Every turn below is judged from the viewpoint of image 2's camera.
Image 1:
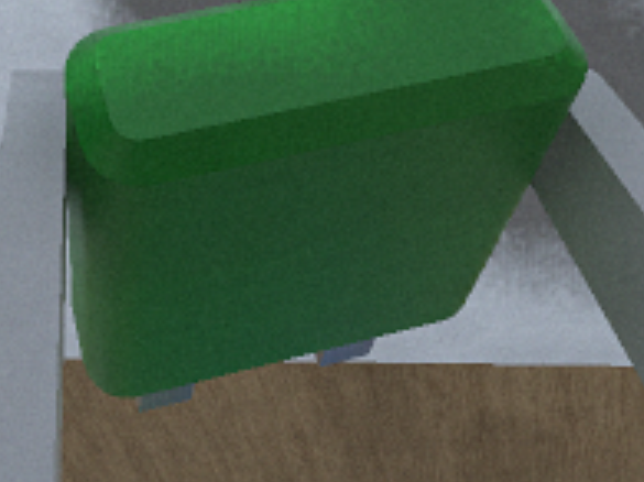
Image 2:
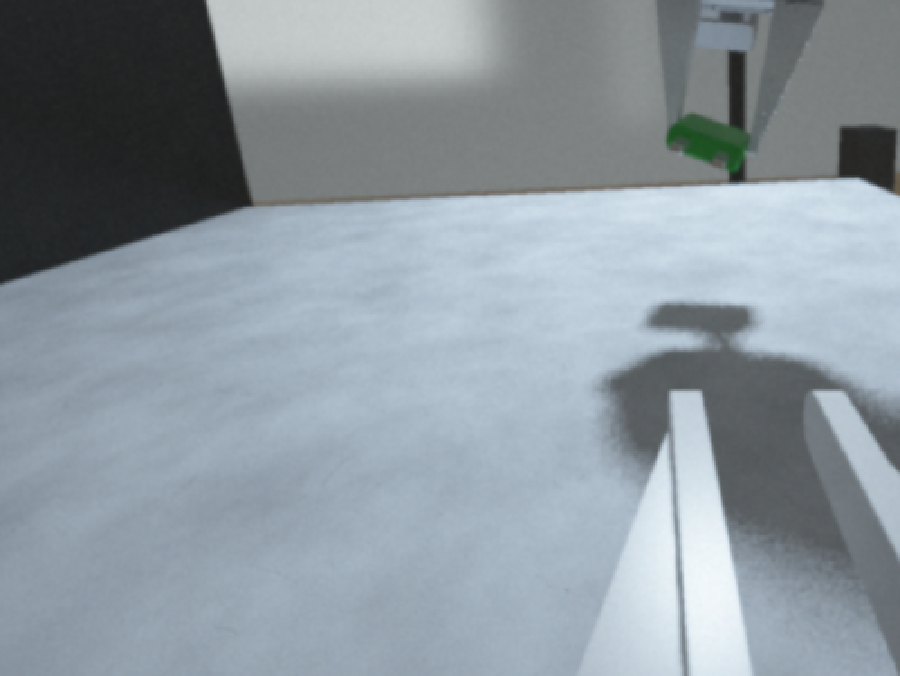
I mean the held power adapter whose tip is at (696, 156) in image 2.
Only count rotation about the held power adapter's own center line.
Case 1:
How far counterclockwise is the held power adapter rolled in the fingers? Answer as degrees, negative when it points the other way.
-12.6
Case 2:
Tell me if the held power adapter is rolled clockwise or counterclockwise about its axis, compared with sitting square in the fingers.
Clockwise
